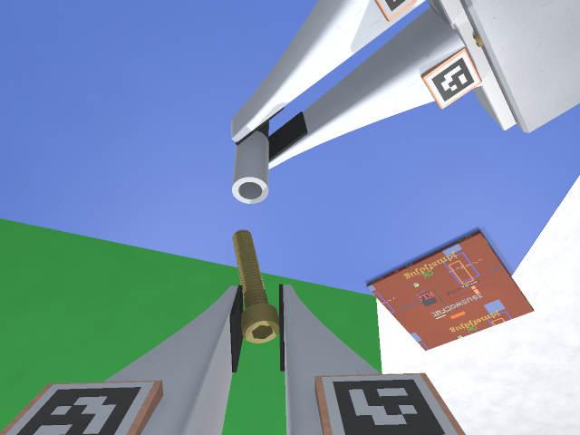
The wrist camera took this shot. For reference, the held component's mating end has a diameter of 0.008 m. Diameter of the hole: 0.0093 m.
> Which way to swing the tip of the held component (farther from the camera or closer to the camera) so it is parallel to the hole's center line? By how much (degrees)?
11° closer

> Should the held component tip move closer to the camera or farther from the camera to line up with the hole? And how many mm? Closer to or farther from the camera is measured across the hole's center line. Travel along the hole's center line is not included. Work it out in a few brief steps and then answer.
Tip at (242, 236), hole at (250, 190)
Gap along the axis ≈ 10.3 mm
Pushed straight in, it lands at (243, 218)
Its miss has a component of 27.6 px farther from the camera
Scale that way ≈ 1.75 px/mm
Offset = 27.6 / 1.75 = 15.8 mm
Answer: 15.8 mm closer

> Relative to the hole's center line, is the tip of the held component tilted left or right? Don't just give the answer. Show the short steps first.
Tip at (242, 236)
30 mm back along its center line: (253, 290)
If it were straight, that would be at (238, 301)
The difference has a component of 14.6 px right
At about 2.88 px/mm, that's 14.6 / 2.88 = 5.1 mm
Its rear end leans asin(5.1 / 30) = 10° that way, so its tip points left
Answer: Left
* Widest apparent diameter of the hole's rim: 24 px
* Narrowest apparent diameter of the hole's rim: 17 px
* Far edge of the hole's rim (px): (249, 199)
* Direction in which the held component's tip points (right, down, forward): [-0.22, -0.60, 0.77]
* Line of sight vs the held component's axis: 39°
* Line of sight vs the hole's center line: 43°
